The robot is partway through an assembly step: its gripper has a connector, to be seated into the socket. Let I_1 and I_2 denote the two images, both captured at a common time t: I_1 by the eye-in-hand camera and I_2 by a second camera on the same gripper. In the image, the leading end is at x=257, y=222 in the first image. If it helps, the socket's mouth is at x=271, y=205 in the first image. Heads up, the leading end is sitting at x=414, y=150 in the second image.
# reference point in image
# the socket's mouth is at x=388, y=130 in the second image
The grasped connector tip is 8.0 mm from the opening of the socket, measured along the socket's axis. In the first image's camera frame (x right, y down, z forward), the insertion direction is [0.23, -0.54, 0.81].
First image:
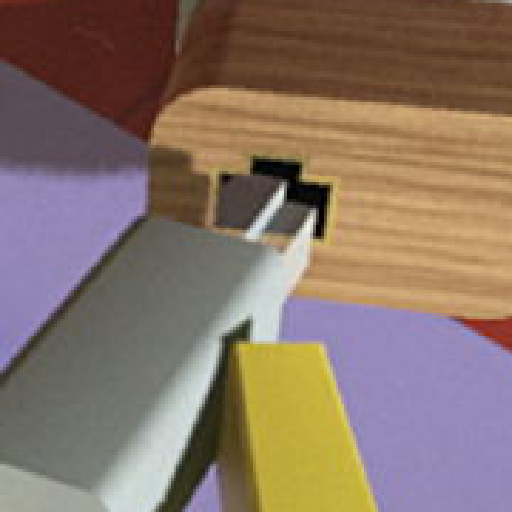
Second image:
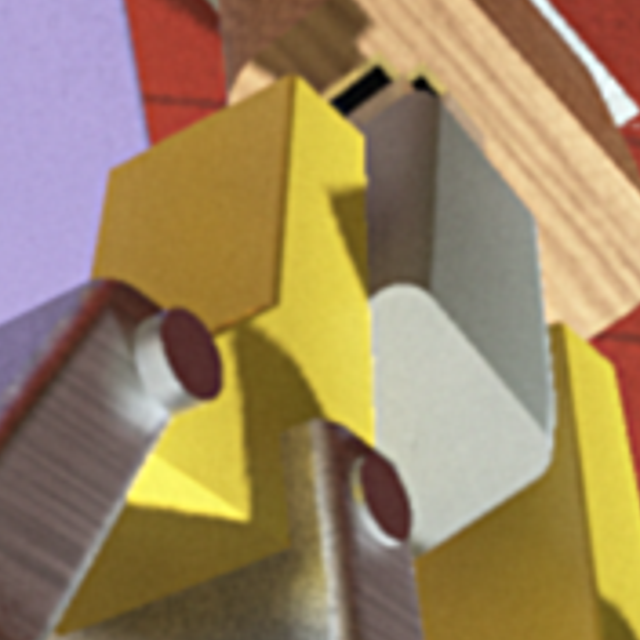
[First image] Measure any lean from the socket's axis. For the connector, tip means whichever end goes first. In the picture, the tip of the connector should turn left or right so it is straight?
left

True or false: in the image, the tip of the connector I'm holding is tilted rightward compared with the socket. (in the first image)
True

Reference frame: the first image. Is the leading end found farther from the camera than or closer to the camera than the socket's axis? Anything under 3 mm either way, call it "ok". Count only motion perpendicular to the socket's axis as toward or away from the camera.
ok

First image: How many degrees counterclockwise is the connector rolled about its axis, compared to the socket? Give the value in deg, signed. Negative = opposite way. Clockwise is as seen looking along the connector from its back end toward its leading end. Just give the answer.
0
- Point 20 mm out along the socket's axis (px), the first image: x=254, y=307
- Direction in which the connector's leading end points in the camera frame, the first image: [0.46, -0.50, 0.74]
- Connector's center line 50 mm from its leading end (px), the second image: x=393, y=408
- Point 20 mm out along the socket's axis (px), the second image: x=418, y=250
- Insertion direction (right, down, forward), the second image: [-0.06, -0.49, 0.87]
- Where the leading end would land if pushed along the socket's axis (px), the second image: x=403, y=106
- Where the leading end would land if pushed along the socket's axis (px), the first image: x=263, y=184

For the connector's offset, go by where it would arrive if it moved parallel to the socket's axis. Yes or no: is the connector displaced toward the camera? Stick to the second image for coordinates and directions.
Yes

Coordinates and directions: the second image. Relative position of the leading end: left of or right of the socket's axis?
Right

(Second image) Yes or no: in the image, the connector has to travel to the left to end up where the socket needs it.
Yes
